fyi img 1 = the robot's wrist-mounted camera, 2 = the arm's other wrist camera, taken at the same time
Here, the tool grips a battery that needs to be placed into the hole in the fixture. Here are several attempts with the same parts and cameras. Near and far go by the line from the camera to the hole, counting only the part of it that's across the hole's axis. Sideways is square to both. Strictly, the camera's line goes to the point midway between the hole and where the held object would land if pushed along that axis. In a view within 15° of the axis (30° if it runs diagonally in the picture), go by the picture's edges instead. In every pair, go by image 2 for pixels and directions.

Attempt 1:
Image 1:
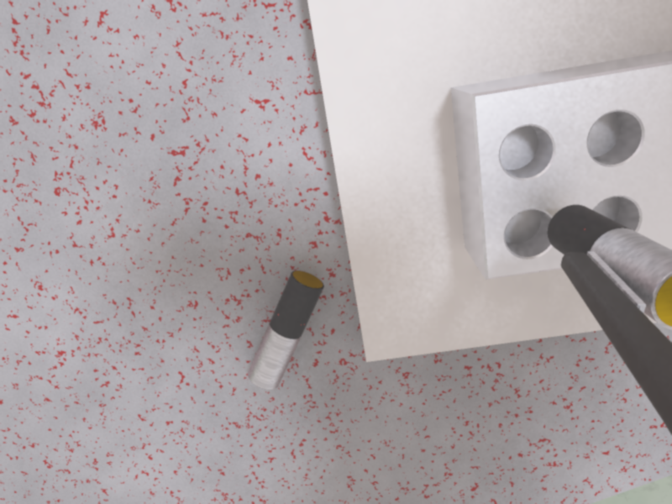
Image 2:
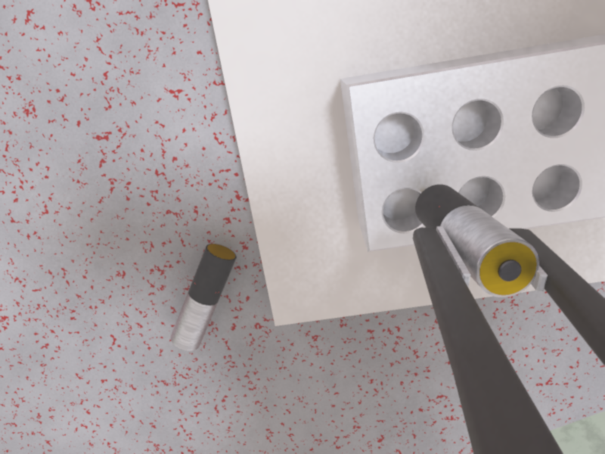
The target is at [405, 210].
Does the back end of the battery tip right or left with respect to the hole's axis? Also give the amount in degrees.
right, 4°
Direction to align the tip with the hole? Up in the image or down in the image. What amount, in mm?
down, 5.1 mm

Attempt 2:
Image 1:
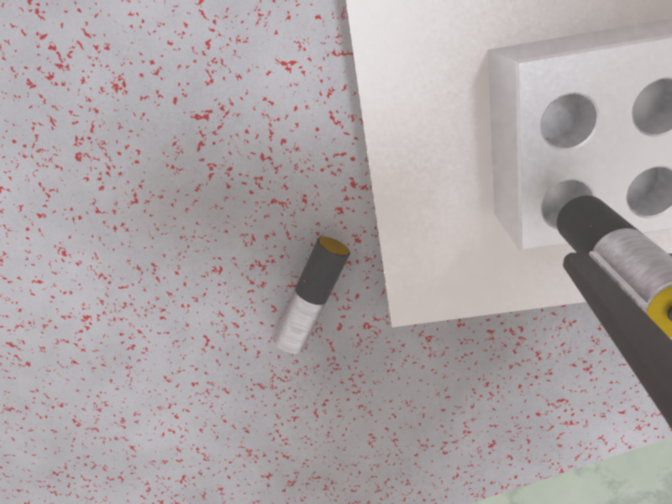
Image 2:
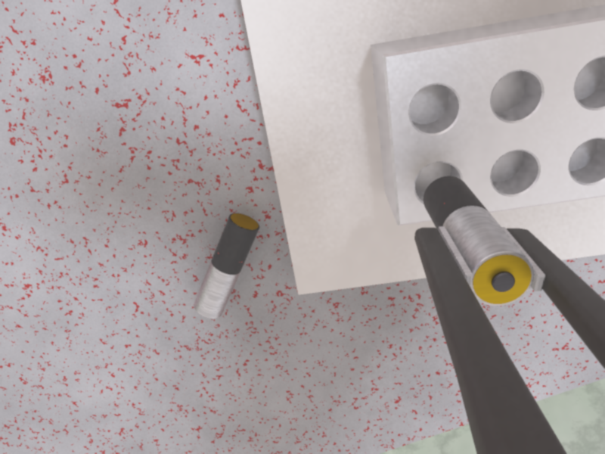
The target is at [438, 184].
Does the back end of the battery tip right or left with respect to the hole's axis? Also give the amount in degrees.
0°
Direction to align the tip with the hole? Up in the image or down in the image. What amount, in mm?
0.0 mm

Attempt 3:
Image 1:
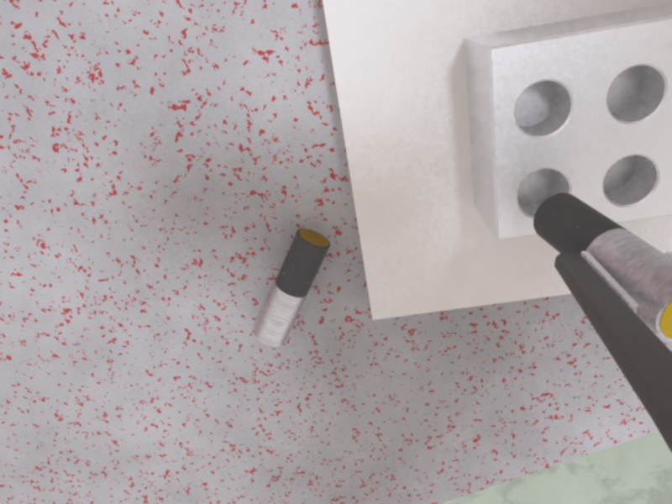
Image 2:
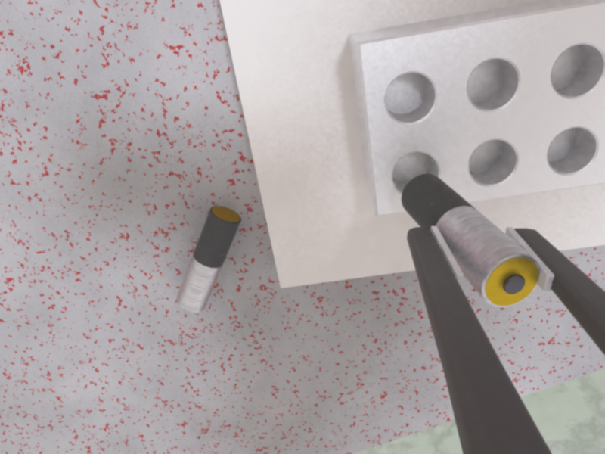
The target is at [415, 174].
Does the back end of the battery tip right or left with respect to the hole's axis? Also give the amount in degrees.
right, 8°
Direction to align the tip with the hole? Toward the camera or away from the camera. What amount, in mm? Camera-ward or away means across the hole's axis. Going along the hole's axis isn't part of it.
toward, 2.1 mm
